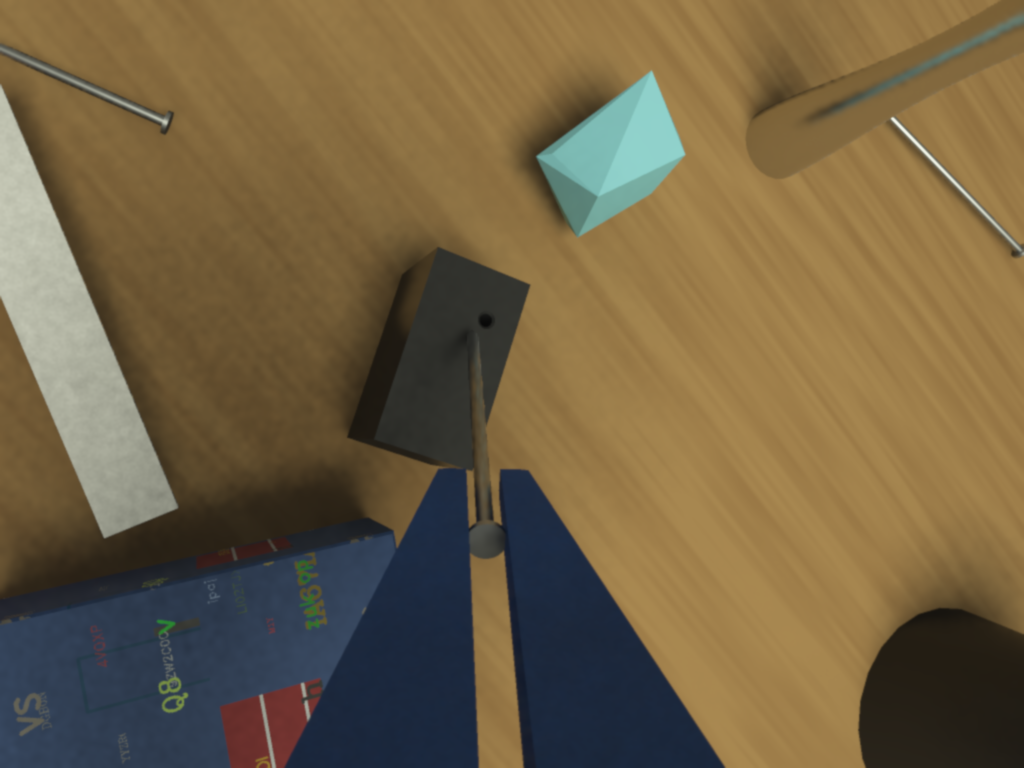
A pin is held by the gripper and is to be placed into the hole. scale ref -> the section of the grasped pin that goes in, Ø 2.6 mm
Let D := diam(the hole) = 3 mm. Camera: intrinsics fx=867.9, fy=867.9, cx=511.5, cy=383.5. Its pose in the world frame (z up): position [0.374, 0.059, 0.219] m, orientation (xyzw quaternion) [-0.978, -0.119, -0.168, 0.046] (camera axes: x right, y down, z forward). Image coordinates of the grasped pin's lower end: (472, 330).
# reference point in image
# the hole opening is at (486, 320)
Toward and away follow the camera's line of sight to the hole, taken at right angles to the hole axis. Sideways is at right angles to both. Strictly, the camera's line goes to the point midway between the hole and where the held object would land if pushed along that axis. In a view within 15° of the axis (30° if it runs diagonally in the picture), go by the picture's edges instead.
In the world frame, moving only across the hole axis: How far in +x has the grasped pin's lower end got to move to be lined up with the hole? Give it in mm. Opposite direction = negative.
2.7

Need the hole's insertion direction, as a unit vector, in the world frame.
[0.00, 0.00, -1.00]

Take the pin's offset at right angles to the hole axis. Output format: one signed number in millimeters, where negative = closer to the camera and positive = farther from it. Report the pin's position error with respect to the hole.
-4.1

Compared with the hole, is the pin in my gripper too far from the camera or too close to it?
It's too close to the camera.

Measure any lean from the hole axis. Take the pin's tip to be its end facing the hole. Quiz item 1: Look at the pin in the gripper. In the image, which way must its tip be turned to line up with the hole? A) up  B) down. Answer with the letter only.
B

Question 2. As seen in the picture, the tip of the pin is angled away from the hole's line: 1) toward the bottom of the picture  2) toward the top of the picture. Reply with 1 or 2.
2

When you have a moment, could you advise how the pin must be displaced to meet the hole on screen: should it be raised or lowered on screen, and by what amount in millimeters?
Raised, 1.2 mm

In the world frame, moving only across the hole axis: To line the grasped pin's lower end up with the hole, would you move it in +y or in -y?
+y

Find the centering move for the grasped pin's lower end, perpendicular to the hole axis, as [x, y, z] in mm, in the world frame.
[2.7, 3.3, 0.0]

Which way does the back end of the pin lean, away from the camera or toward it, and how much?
Toward the camera, 25 degrees.
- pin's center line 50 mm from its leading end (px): (479, 436)
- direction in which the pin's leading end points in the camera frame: [-0.07, -0.41, 0.91]
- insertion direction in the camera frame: [-0.34, 0.05, 0.94]

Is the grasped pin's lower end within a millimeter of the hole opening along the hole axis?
yes
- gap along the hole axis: 0.2 mm
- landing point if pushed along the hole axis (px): (471, 331)
